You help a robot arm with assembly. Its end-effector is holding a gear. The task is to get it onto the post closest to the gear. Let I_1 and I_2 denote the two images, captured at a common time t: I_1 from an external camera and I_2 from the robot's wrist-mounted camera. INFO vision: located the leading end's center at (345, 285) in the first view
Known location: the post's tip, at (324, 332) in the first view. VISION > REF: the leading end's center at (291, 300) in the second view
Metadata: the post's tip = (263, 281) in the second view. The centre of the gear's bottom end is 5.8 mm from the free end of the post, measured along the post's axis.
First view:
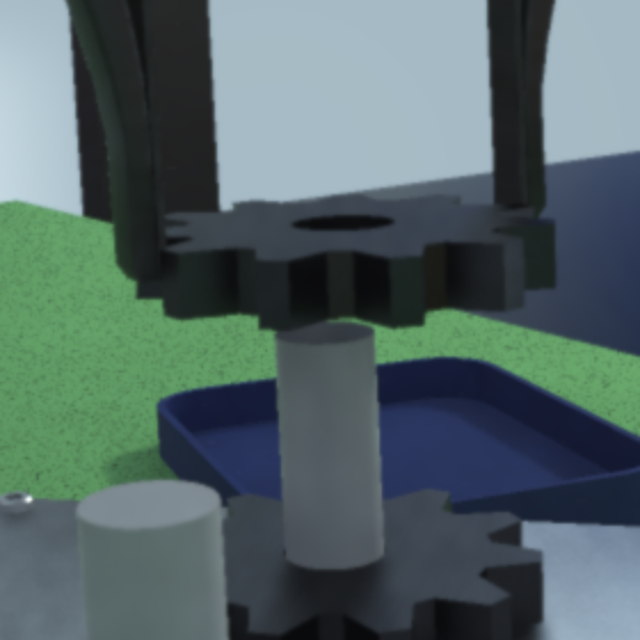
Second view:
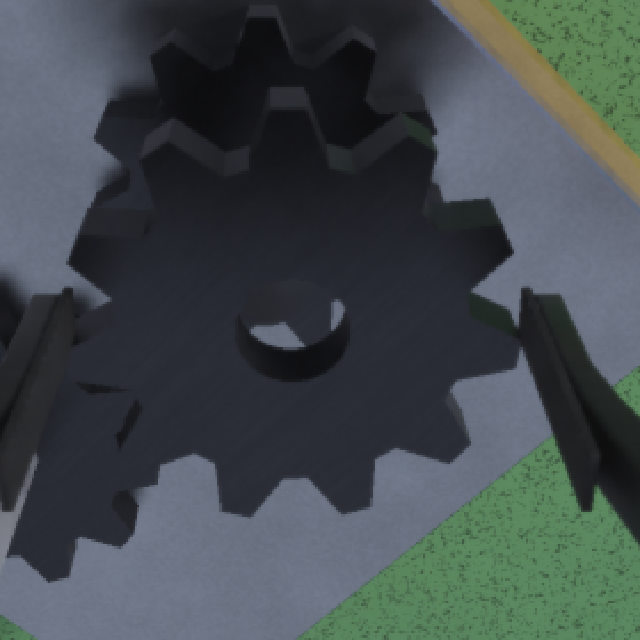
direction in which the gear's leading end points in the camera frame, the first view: [0.04, 0.99, 0.13]
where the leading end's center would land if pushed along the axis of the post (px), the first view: (347, 328)

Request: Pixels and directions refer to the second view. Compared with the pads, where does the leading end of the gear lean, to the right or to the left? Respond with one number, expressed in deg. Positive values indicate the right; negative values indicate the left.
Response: -1

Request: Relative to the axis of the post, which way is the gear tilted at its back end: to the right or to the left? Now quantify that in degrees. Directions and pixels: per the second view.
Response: right, 1 deg
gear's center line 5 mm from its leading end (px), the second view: (292, 319)
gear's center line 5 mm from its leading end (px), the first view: (343, 248)

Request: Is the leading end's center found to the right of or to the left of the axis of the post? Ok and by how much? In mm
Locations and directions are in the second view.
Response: right, 3.5 mm

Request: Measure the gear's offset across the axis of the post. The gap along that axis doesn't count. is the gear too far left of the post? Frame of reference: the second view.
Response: no
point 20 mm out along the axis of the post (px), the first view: (317, 182)
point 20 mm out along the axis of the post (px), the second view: (261, 357)
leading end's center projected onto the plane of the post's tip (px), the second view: (291, 280)

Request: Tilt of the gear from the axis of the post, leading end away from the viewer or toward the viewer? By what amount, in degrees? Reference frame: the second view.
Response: 0 deg
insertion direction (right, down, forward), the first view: [0.05, 0.99, 0.14]

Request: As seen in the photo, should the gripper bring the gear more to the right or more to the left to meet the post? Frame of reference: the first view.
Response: It should bring it more to the left.

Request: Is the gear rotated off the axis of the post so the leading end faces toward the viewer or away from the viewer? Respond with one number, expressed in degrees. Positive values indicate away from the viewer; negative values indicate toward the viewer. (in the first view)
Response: -1
